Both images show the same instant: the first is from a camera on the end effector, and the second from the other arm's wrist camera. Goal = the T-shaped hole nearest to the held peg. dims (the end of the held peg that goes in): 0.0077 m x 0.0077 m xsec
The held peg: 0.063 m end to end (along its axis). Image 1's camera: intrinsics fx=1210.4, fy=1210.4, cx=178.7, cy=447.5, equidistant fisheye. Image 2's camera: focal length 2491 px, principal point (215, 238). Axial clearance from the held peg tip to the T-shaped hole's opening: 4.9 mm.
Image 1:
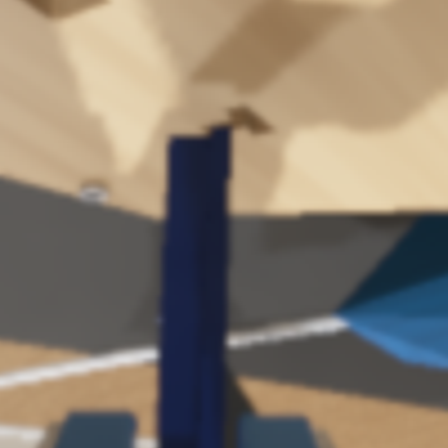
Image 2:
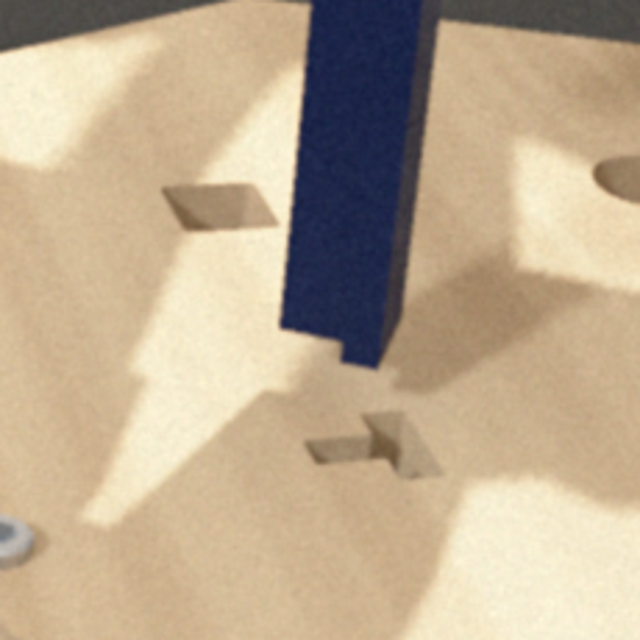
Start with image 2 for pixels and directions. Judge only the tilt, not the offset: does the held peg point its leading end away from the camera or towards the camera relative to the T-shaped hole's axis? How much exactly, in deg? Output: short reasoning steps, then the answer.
If it were straight, the held peg would be seen about 60° from end-on
It's seen about 60° from end-on
Its back end leans 60 - 60 = 0°
=> 0°
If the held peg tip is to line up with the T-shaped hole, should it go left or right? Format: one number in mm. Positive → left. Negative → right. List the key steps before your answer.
Leading end at (335, 332), T-shaped hole at (367, 447)
Gap along the axis ≈ 4.9 mm
Pushed straight in, it lands at (328, 393)
Its miss has a component of 45.7 px left
Scale that way ≈ 14.53 px/mm
Offset = 45.7 / 14.53 = 3.1 mm
=> -3.1
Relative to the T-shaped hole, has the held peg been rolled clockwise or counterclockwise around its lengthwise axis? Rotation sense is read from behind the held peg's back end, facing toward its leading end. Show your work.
Across its leading end, its midline runs from (282, 321) to (390, 344)
Matched to the T-shaped hole, that would run from (282, 337) to (388, 328)
So it's rolled about 32° clockwise
=> clockwise
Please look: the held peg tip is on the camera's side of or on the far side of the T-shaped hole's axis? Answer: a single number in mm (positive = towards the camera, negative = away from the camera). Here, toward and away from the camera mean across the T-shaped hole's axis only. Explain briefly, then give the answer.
Image 2: leading end at (335, 332), T-shaped hole at (367, 447)
Image 1: leading end at (199, 139), T-shaped hole at (232, 124)
Let g be the gap along the axis, d the offset away from image 2's camera, and s the offset to the right in image 2
s ≈ -3.1 mm
In image 2 it looks 7.5 mm out along the axis: 0.85 g + 0.53 d + 0.01 s = 7.5
In image 1 it looks 1.8 mm out along the axis: 0.89 g - 0.44 d - 0.06 s = 1.8
Solving: g = 4.9 mm, d = 6.3 mm
=> -6.3
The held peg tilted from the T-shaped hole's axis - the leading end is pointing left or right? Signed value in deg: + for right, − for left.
+1
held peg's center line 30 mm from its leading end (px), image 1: (191, 381)
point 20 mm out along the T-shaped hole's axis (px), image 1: (230, 273)
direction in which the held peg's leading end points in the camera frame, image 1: [0.04, -0.98, 0.19]
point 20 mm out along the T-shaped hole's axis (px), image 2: (402, 184)
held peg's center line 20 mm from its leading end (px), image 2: (365, 69)
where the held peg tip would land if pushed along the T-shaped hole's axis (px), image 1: (200, 103)
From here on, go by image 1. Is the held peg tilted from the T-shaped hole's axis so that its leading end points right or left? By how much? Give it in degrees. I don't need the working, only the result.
right, 1°
